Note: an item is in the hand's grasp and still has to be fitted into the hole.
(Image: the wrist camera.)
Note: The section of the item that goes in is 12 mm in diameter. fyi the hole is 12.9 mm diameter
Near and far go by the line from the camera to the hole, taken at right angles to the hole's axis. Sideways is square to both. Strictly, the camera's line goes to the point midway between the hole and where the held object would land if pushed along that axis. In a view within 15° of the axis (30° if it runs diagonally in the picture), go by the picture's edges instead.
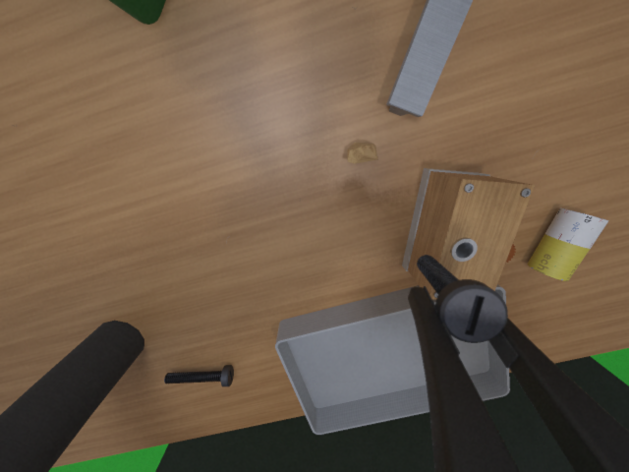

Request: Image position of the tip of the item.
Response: [426, 263]

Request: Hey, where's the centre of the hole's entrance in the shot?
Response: [464, 250]

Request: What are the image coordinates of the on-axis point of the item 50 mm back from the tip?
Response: [451, 290]

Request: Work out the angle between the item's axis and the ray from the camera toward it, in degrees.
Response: 18.9°

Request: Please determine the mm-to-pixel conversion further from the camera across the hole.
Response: 1.2

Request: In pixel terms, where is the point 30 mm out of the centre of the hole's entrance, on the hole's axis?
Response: [491, 269]

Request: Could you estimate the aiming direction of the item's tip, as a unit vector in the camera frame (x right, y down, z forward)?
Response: [0.19, -0.15, 0.97]

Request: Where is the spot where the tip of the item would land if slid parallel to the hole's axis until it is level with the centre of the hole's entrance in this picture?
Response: [412, 249]

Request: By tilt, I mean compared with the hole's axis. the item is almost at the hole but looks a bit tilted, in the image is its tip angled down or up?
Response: its tip is angled down.

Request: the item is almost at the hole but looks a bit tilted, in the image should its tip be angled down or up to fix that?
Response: its tip should be angled up.

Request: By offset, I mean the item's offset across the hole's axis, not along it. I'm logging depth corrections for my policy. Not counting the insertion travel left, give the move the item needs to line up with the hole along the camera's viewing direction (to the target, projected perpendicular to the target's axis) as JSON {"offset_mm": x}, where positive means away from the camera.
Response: {"offset_mm": 31}

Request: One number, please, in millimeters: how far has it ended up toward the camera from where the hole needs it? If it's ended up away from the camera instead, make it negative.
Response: +31 mm

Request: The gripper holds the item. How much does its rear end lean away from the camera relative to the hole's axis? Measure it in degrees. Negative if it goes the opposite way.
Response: -16.1
